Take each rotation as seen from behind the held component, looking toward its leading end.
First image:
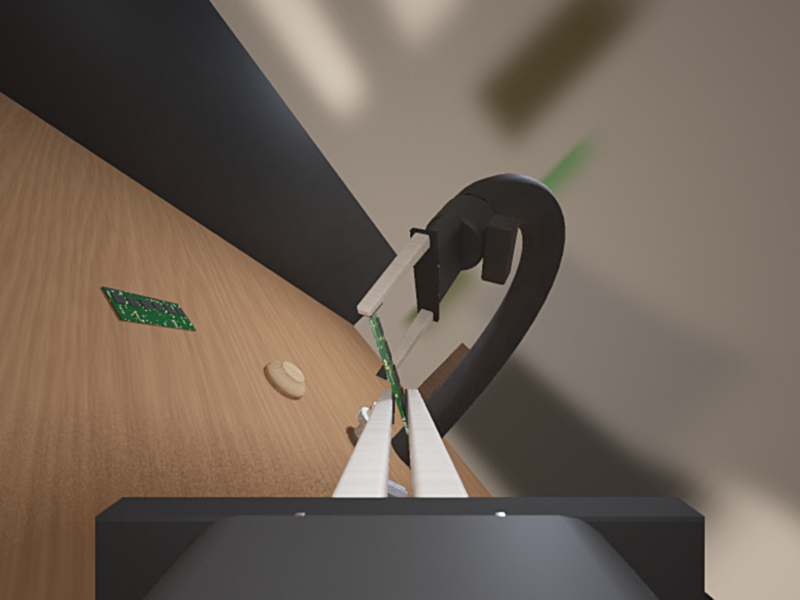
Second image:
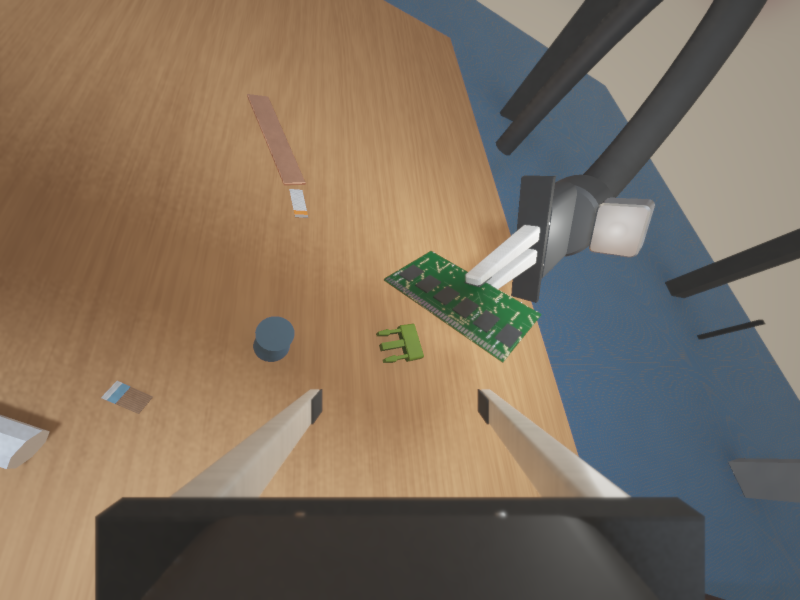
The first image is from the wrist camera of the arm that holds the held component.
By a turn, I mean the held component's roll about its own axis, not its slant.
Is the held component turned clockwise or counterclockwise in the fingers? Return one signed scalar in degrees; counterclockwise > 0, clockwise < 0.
+18
